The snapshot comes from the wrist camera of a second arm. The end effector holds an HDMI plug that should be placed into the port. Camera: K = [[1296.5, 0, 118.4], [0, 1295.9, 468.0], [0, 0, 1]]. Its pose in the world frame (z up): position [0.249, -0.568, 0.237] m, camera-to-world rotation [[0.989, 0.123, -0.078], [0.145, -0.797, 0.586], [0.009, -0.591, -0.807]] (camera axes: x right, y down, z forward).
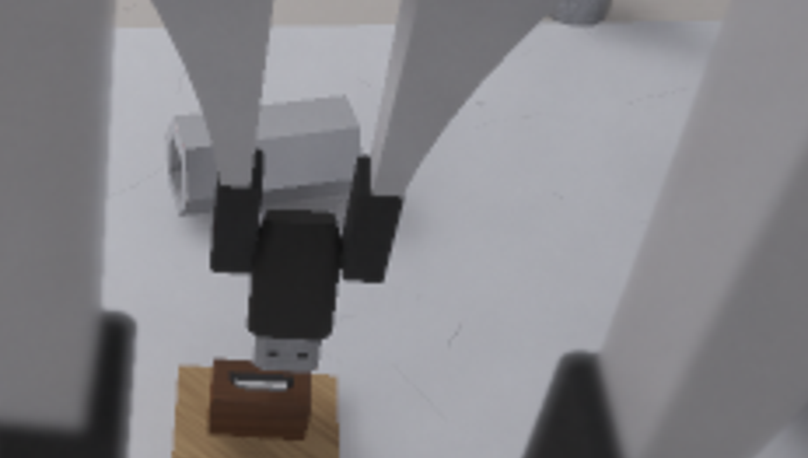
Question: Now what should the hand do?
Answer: Tilt the HDMI plug's back end 3° right and 19° to the near side, pivoting on its bottom. Move the HDMI plug 4.6 mm left. Then guide it straight in.
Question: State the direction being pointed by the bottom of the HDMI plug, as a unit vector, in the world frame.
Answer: [0.04, -0.33, -0.94]
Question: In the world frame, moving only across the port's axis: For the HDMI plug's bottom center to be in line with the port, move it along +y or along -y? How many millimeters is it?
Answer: 0.7 mm +y
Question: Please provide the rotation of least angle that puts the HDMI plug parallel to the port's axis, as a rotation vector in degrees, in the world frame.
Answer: [19, 3, 0]
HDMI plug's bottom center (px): [285, 366]
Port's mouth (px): [261, 381]
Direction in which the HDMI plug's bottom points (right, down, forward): [-0.01, 0.82, 0.57]
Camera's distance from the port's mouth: 29.0 cm
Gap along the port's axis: 6.6 mm
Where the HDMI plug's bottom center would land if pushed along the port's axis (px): [282, 386]
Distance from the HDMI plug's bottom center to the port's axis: 4.6 mm
